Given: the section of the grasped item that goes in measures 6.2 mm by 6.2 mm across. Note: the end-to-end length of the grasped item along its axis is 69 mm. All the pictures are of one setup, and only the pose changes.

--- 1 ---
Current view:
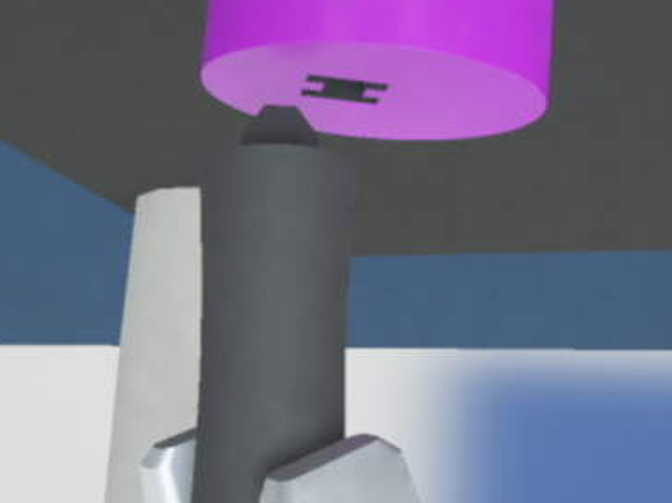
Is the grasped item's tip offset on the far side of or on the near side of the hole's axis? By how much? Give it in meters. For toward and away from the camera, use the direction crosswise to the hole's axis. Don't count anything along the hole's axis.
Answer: Near side, 0.0020 m
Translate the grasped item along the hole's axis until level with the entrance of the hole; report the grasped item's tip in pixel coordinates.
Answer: (282, 77)
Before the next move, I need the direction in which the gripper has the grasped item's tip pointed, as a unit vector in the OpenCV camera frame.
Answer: [0.01, -0.98, 0.20]

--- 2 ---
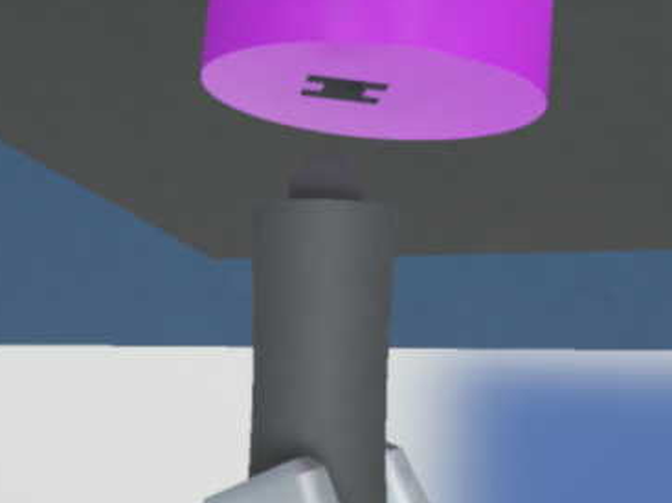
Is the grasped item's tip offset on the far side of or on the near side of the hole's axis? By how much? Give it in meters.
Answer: Far side, 0.0030 m
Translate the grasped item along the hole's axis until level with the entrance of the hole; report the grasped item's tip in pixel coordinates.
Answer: (331, 98)
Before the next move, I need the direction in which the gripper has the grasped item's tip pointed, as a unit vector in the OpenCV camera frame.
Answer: [0.02, -0.99, 0.11]
